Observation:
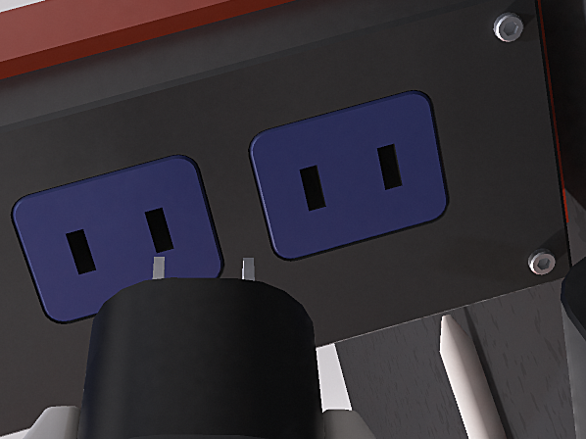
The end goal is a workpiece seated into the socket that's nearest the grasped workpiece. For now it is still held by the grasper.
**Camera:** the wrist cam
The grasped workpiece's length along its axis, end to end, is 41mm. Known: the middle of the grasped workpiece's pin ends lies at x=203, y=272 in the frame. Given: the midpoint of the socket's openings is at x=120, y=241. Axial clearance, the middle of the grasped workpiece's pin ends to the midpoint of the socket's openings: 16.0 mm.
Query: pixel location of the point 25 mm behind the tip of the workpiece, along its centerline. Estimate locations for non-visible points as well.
x=201, y=406
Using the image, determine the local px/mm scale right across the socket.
6.4
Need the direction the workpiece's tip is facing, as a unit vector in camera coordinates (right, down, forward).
[0.00, -0.52, 0.85]
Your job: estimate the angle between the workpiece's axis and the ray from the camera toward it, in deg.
41.6 degrees
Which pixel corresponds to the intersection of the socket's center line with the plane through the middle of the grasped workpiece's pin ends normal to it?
x=126, y=295
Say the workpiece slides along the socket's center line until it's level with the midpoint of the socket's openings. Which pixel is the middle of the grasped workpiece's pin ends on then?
x=191, y=219
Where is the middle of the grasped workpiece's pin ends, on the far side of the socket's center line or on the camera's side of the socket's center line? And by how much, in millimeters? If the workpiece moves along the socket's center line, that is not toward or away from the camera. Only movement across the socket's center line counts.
camera's side, 1.5 mm
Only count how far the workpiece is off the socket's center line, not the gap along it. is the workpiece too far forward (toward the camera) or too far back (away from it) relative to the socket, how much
too far forward, 1.5 mm
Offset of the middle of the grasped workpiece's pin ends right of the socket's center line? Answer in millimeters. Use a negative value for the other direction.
11.5
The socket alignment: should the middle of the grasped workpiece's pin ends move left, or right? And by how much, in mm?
left, 11.5 mm
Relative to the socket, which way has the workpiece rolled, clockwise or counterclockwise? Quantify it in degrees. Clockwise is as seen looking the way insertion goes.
clockwise, 13.4 degrees
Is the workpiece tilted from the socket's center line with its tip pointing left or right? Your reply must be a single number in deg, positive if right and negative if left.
9.0
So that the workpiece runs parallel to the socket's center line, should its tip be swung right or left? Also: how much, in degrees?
left, 9.0 degrees
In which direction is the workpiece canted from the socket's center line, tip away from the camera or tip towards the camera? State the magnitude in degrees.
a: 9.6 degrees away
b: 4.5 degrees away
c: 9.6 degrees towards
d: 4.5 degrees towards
c
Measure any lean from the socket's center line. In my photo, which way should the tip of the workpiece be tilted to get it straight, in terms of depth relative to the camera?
Away from the camera
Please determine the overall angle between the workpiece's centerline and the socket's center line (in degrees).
13.2 degrees
